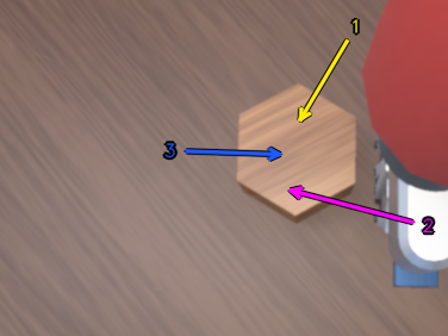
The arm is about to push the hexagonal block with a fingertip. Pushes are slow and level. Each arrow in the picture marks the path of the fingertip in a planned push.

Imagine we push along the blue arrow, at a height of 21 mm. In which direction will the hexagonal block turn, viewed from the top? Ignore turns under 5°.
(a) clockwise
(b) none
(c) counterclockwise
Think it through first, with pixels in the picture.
The push goes from [186, 151] to [279, 154].
In the picture, it goes mostly right.
The center of mass is at [297, 156].
The push's line passes through the center of mass.
Pushing right, through the center of mass, slides it with almost no turn.
Answer: b
